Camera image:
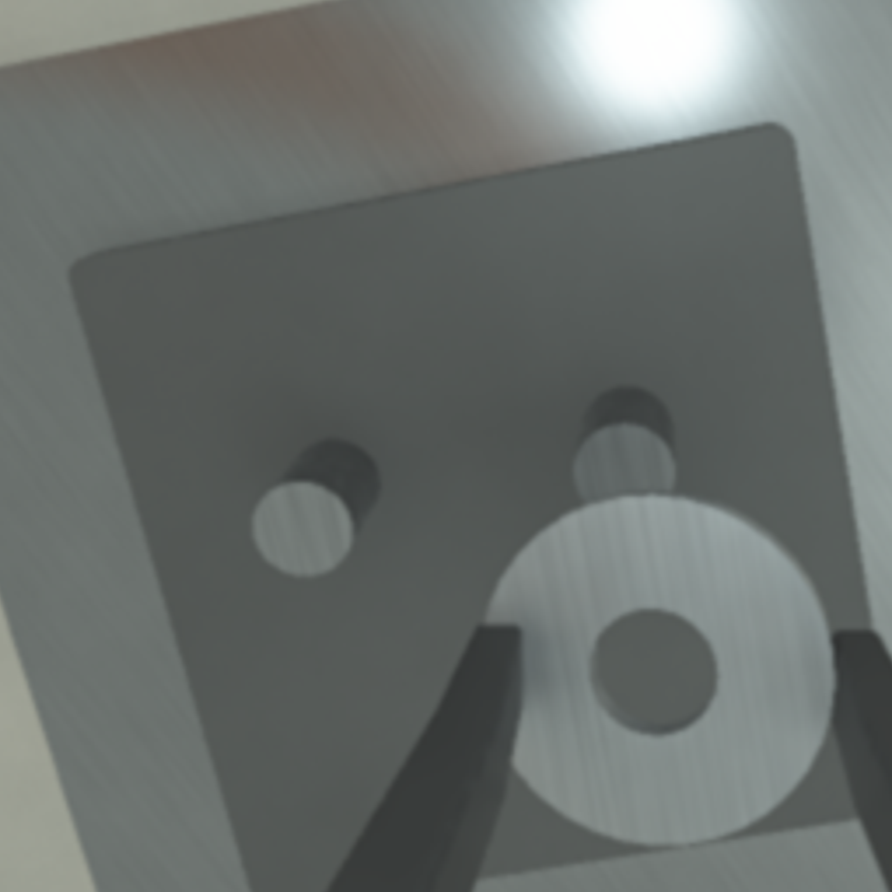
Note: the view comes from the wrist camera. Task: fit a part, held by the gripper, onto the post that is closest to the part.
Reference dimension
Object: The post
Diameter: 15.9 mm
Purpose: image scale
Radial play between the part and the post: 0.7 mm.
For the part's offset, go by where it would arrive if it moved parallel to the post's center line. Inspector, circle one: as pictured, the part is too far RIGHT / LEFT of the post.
Right
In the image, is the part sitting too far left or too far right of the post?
Right
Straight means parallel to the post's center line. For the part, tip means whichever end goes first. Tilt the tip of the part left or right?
Left
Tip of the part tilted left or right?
Right
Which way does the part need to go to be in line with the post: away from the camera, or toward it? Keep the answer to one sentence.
It needs to go toward the camera.
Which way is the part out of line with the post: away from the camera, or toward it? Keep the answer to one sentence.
It is out of line away from the camera.
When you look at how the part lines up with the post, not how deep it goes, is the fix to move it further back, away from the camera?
No
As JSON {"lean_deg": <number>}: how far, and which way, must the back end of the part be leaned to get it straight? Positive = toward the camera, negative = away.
{"lean_deg": -9}
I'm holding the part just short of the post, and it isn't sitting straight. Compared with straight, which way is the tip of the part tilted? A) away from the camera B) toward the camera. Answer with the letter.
A
